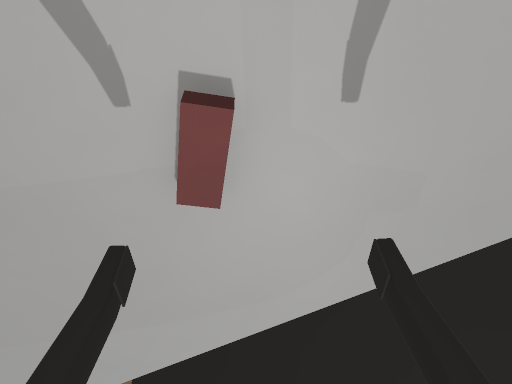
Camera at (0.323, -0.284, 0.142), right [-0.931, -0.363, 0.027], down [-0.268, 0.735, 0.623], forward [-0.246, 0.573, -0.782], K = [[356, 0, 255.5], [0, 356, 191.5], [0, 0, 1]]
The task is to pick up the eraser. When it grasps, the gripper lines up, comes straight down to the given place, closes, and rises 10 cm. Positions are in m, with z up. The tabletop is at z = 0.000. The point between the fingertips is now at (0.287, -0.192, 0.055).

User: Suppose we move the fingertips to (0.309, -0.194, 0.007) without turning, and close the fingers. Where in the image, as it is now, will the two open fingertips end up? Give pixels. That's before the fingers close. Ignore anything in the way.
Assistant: (109, 161) and (302, 157)

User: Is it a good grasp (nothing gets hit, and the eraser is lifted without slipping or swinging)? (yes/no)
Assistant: yes

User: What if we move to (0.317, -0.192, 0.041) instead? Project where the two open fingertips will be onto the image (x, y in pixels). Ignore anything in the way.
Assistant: (57, 210) and (290, 204)

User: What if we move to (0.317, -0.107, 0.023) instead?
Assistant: (64, 296) and (222, 292)

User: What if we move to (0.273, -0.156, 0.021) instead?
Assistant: (163, 257) and (334, 252)

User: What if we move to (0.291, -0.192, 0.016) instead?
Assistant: (143, 188) and (337, 183)

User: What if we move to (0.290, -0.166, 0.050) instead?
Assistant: (116, 285) and (325, 279)

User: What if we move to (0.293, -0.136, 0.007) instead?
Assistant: (125, 252) and (281, 247)

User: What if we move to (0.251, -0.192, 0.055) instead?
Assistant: (226, 278) and (448, 271)
